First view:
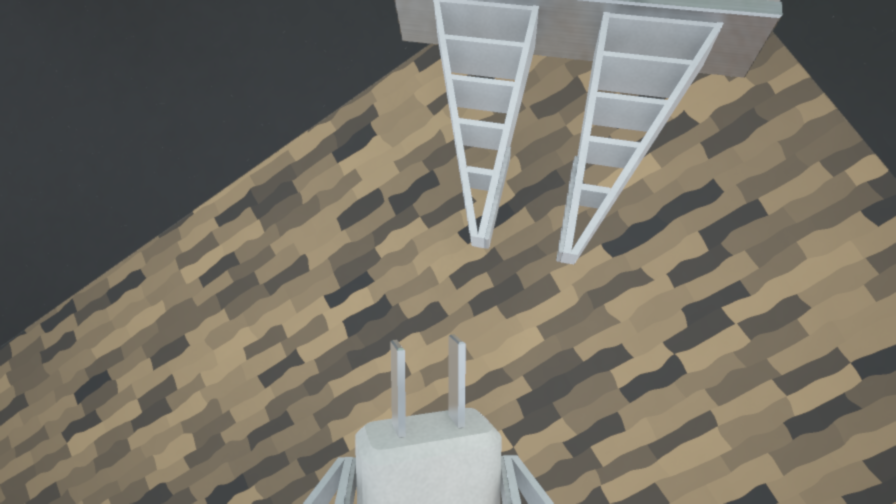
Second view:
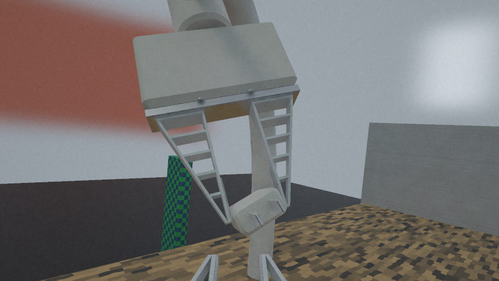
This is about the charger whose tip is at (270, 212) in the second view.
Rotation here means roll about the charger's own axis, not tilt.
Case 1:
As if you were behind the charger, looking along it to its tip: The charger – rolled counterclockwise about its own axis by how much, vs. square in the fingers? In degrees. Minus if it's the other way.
-16

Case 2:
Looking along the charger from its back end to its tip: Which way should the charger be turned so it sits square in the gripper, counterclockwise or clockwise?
Counterclockwise

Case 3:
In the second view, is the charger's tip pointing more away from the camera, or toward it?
Toward

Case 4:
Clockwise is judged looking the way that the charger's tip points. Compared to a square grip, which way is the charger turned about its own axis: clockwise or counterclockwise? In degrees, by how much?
Clockwise, 16°

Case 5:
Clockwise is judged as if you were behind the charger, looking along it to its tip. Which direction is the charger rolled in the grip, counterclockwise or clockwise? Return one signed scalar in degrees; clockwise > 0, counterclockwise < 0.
16
